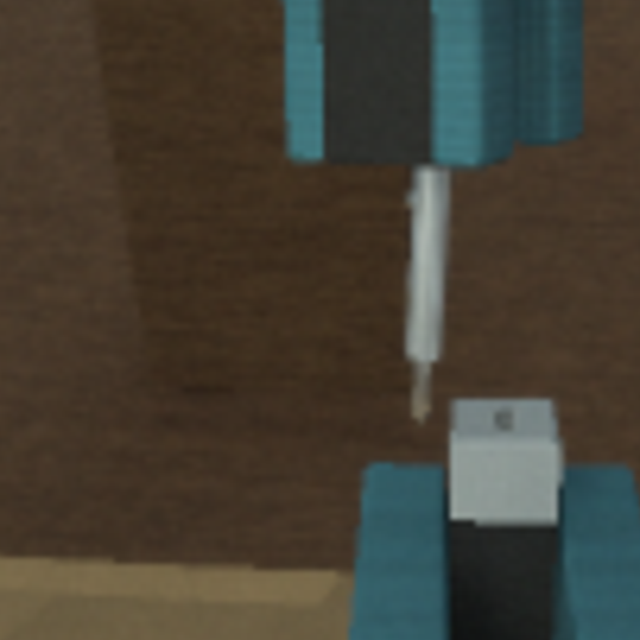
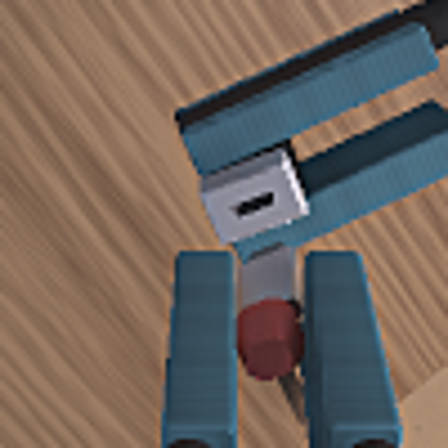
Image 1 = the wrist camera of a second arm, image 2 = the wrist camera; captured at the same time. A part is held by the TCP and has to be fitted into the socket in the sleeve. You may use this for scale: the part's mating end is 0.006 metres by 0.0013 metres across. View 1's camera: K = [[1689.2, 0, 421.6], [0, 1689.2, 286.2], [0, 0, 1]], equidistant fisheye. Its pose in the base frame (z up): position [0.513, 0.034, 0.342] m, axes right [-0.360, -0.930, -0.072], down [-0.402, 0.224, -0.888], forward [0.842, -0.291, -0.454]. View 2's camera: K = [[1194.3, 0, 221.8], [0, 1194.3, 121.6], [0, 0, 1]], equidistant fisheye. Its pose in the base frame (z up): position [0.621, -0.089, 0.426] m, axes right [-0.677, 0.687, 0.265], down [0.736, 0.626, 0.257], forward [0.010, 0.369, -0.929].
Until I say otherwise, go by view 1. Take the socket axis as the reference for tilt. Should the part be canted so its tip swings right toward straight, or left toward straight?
Right
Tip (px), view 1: [419, 413]
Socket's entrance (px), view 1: [504, 419]
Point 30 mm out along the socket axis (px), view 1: [513, 72]
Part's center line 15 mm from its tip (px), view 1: [429, 243]
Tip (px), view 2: [267, 250]
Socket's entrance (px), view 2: [253, 205]
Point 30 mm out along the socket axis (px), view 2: [255, 292]
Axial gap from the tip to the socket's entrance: 0 mm
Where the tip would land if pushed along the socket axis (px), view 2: [267, 249]
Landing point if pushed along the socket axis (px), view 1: [419, 415]
